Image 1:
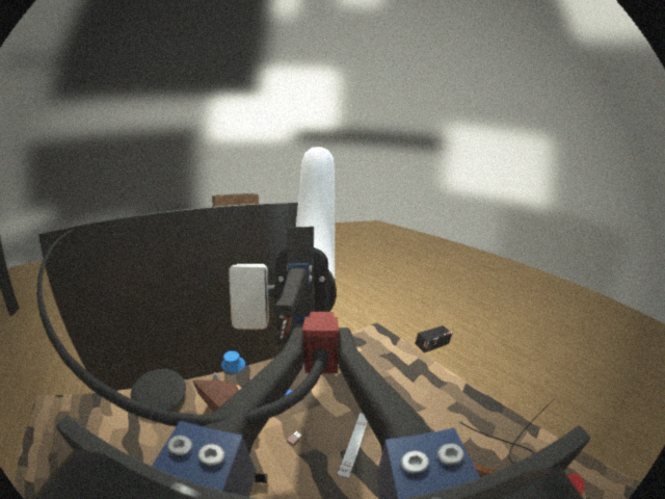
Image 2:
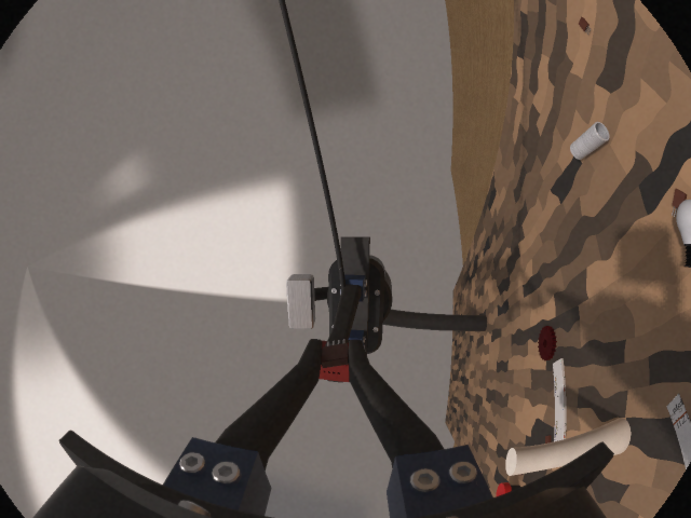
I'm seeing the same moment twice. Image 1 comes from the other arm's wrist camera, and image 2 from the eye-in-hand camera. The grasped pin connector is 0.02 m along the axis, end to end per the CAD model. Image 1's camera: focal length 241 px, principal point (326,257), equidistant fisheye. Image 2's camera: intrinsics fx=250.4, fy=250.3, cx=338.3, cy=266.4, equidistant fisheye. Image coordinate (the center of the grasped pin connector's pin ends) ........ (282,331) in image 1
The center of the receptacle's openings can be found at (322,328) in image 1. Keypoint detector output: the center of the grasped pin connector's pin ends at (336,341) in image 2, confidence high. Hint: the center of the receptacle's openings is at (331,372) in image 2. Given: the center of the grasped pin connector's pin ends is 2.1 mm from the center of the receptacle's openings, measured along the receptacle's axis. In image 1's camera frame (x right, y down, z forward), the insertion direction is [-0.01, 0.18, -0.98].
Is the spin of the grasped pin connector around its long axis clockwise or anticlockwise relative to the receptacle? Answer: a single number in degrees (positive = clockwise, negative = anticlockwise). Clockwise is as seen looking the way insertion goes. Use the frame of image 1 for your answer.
-11.5
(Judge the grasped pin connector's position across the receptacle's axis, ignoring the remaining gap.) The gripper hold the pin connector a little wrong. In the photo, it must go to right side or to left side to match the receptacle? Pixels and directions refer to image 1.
Right side
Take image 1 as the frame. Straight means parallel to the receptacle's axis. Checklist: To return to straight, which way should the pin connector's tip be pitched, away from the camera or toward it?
The tip should be pitched 9.6° away from the camera.
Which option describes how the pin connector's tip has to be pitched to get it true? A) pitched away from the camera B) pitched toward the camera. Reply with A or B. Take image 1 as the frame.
A
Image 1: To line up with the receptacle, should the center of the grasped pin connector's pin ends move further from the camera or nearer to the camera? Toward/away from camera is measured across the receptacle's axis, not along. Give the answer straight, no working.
Nearer
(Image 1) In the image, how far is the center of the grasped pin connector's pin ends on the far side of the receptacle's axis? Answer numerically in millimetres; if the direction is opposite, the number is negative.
+8
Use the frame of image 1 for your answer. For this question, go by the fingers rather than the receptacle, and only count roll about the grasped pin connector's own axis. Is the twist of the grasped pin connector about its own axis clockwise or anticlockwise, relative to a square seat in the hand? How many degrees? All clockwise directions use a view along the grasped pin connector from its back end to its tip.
11.5 deg anticlockwise
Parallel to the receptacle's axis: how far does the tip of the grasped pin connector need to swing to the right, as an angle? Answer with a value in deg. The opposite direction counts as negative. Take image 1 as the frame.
+2.4
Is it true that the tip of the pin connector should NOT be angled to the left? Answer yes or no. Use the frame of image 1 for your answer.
yes
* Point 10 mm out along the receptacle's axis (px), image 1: (323,320)
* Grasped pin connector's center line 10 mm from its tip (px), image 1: (285,325)
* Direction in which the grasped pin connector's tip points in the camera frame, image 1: [-0.02, 0.01, -1.00]
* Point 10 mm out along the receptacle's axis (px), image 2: (327,383)
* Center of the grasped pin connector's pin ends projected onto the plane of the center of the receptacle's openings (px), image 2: (337,339)
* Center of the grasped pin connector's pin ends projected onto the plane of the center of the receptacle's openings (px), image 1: (281,333)
